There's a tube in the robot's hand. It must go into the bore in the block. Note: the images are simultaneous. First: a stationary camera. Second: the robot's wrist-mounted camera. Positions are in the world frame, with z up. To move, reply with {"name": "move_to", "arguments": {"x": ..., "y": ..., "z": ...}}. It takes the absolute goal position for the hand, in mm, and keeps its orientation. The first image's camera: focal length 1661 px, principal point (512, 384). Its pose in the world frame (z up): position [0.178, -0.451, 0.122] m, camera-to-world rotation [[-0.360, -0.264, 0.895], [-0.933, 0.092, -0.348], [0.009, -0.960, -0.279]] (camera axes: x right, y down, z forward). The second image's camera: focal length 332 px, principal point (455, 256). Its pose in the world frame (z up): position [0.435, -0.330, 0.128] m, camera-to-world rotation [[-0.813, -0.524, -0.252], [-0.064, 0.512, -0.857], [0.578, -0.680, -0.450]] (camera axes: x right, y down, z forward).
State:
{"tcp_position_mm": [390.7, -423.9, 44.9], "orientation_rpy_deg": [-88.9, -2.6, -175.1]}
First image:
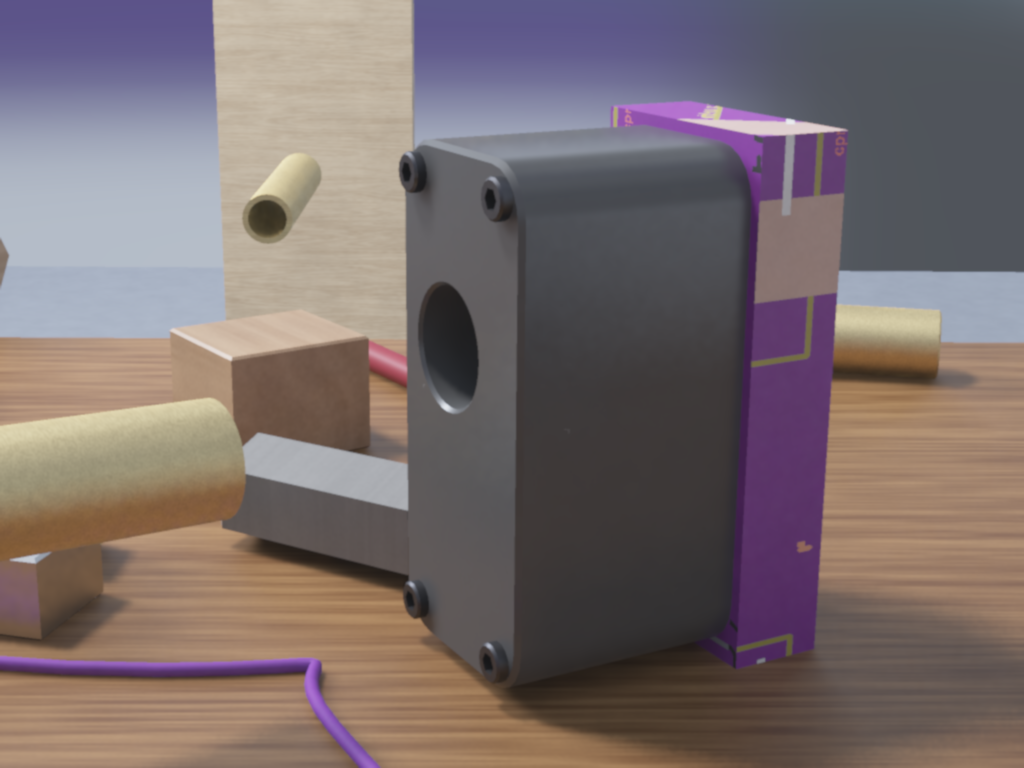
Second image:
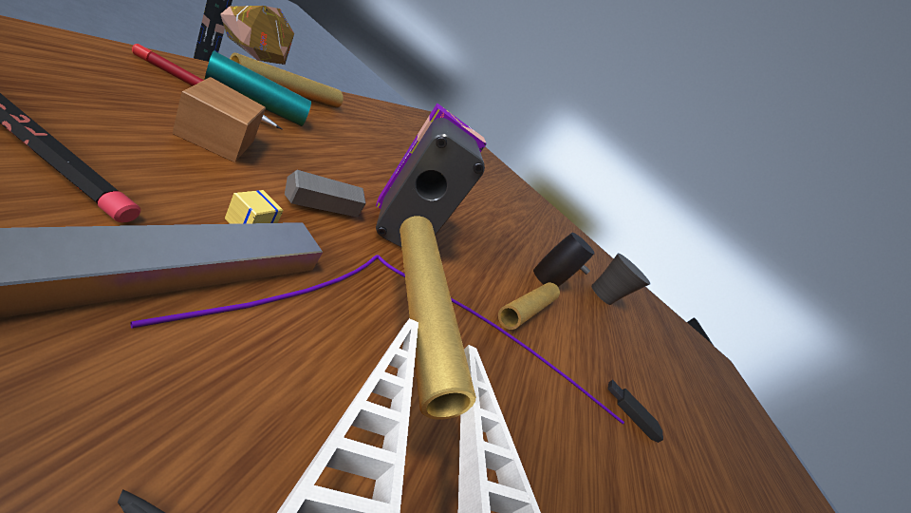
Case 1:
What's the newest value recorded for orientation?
[-88.9, -2.6, -175.1]

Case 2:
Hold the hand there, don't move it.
{"name": "move_to", "arguments": {"x": 390.7, "y": -423.9, "z": 44.9}}

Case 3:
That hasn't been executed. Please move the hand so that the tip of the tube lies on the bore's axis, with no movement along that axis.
{"name": "move_to", "arguments": {"x": 389.5, "y": -424.1, "z": 57.7}}
